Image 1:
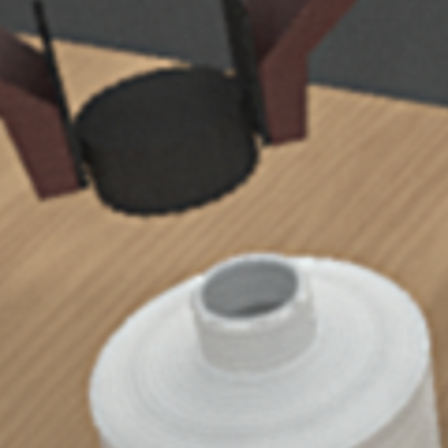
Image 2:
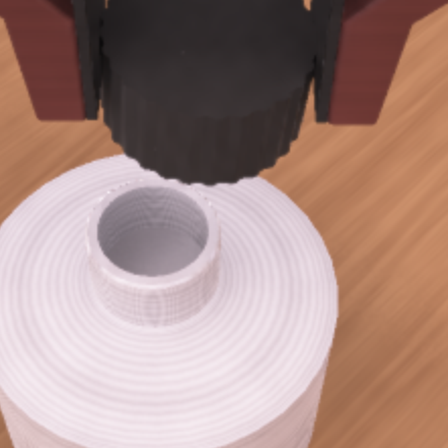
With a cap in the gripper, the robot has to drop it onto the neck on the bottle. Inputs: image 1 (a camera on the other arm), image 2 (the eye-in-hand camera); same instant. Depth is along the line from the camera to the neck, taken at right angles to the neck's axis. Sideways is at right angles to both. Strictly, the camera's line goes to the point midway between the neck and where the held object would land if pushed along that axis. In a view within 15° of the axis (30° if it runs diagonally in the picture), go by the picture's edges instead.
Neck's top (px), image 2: (152, 230)
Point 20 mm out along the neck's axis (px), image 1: (234, 206)
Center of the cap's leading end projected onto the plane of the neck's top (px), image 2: (201, 230)

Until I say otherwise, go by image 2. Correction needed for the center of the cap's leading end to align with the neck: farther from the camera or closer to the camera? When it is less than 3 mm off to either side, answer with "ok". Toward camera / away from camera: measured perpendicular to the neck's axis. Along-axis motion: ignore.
ok

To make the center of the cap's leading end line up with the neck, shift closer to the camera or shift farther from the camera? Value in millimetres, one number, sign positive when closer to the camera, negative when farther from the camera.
0
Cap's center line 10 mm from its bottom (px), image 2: (207, 54)
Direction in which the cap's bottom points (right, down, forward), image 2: [-0.07, 0.47, 0.88]
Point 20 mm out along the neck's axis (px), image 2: (148, 151)
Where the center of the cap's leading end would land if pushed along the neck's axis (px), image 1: (207, 299)
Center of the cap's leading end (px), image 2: (202, 103)
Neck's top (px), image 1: (249, 288)
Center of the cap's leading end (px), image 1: (179, 171)

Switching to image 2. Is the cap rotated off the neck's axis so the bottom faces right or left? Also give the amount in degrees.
Left, 4°

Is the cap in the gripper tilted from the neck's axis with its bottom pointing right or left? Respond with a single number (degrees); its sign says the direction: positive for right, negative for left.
-4
